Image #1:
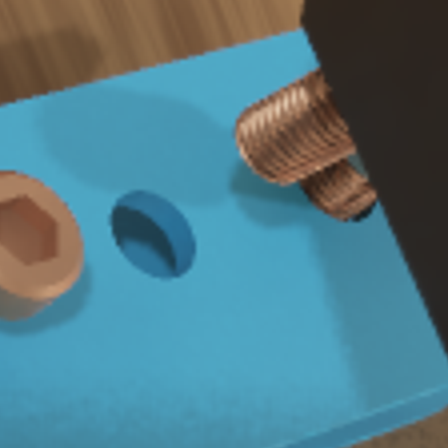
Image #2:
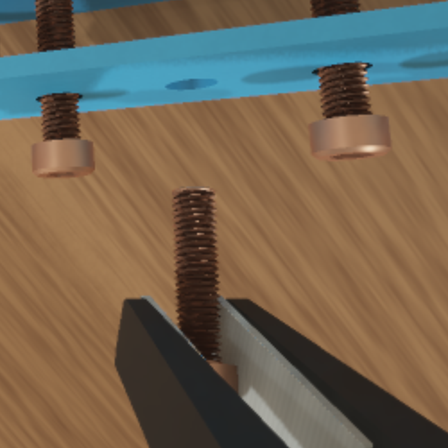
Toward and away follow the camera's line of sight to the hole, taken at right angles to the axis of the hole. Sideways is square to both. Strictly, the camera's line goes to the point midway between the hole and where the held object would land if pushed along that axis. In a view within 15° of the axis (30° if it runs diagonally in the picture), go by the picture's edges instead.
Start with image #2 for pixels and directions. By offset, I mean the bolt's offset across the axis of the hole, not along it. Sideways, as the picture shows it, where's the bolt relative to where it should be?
Too far left

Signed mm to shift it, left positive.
-0.8 mm

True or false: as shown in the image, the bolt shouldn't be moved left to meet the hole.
True

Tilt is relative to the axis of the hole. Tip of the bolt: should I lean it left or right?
Left.

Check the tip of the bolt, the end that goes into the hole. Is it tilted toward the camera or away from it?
Away from it

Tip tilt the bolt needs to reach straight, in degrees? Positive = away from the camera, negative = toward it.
-6.0°

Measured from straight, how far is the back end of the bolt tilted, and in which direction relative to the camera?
6.0°, toward the camera
